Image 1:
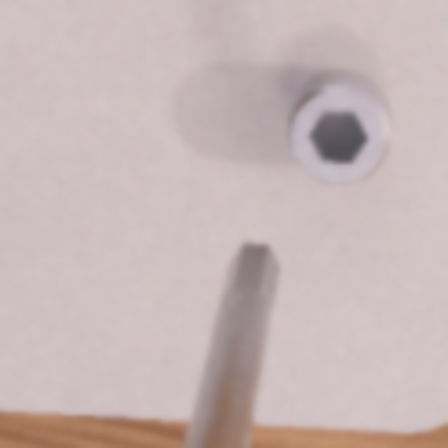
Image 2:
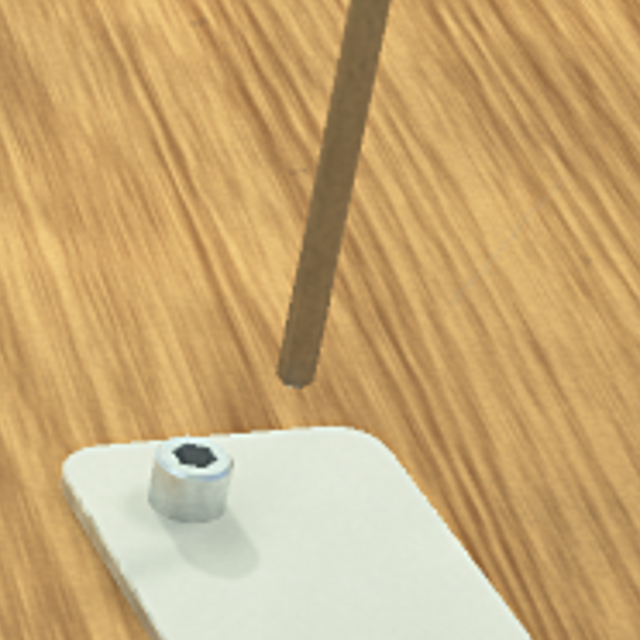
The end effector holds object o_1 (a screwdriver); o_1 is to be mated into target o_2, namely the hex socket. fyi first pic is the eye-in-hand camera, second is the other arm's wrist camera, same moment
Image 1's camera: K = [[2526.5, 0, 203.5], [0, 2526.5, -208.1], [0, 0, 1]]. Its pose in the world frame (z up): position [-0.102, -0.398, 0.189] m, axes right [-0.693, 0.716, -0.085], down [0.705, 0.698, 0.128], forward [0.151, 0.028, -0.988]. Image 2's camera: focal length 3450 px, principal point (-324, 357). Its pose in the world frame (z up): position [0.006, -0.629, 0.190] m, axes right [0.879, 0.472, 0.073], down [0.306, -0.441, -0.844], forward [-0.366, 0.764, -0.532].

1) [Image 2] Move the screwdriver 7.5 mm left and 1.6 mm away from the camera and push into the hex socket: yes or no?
Yes. It's already straight, so go ahead.
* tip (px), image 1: (255, 264)
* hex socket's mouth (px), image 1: (338, 137)
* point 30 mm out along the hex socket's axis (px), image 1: (321, 274)
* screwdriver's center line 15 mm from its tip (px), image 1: (238, 342)
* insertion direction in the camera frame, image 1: [0.09, -0.13, 0.99]
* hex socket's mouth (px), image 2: (194, 455)
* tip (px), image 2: (294, 380)
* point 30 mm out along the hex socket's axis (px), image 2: (247, 169)
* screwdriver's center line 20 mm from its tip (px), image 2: (333, 184)
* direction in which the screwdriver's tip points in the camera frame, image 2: [-0.07, 0.84, 0.53]
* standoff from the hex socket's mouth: 10.8 mm
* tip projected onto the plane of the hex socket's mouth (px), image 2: (274, 480)
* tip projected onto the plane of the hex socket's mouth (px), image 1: (265, 215)
